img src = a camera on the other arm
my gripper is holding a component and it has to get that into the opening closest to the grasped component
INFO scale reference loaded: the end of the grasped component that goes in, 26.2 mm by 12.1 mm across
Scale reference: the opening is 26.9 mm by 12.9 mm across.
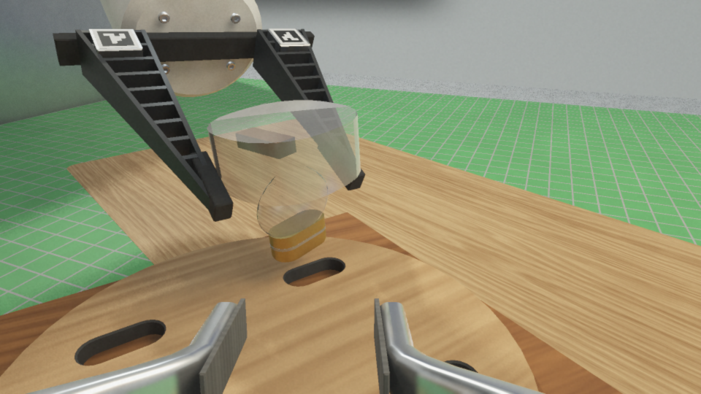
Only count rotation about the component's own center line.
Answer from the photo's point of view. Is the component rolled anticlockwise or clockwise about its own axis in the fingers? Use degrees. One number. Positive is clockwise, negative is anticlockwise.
-16
